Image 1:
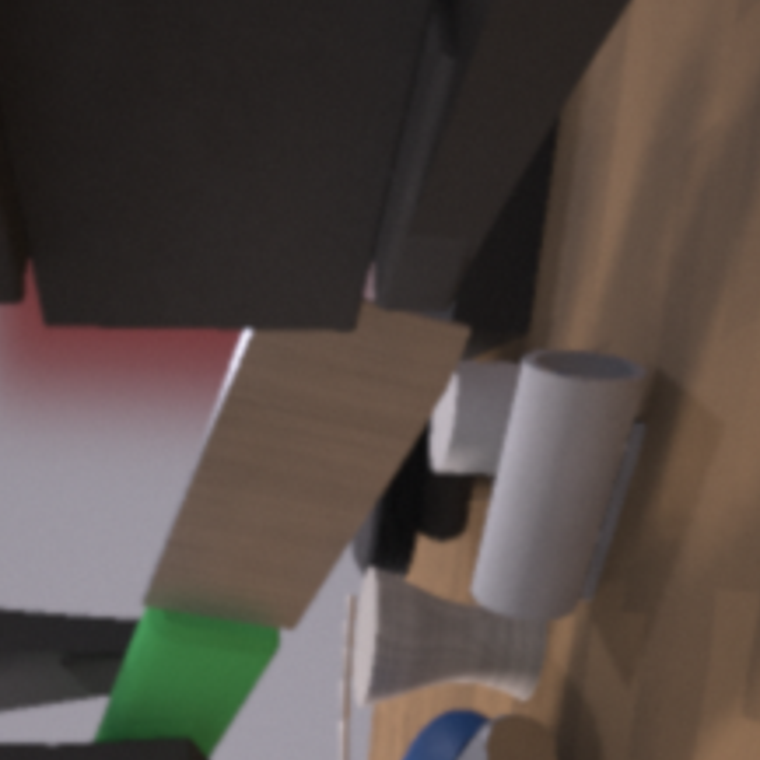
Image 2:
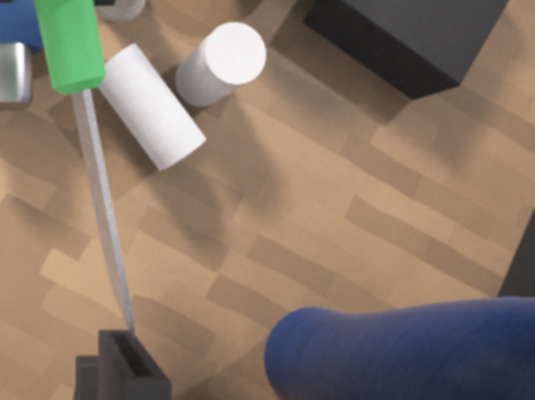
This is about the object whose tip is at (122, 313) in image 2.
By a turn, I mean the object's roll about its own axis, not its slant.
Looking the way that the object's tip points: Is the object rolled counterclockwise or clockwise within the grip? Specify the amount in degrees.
2° counterclockwise
